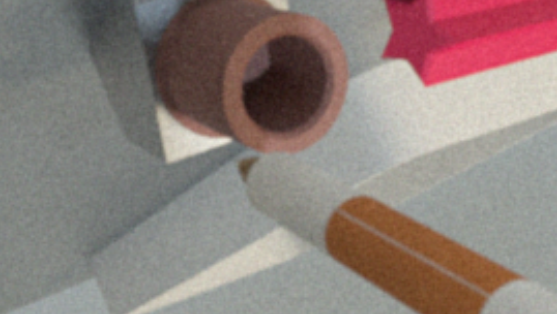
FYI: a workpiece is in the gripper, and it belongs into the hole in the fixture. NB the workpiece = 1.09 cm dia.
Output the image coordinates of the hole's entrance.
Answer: (287, 85)
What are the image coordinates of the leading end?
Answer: (237, 161)
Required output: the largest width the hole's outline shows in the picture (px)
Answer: 100
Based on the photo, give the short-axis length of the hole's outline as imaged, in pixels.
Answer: 84
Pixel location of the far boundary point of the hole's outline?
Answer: (325, 102)
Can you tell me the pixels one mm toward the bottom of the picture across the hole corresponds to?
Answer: 5.7
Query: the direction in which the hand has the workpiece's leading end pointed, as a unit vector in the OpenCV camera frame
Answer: [-0.41, -0.31, 0.86]
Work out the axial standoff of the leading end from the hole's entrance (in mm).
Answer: 2
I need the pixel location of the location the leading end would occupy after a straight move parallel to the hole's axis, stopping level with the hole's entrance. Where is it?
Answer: (233, 159)
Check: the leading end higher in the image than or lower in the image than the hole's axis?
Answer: lower
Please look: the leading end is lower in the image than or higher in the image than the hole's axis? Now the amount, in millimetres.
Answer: 16 mm lower
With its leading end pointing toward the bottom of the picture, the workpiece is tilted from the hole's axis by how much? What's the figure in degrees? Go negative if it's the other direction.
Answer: -2.1
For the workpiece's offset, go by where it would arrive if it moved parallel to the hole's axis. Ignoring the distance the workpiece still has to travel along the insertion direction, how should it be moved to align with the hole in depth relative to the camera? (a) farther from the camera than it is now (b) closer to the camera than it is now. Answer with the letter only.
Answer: a
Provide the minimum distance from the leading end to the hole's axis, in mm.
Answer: 16
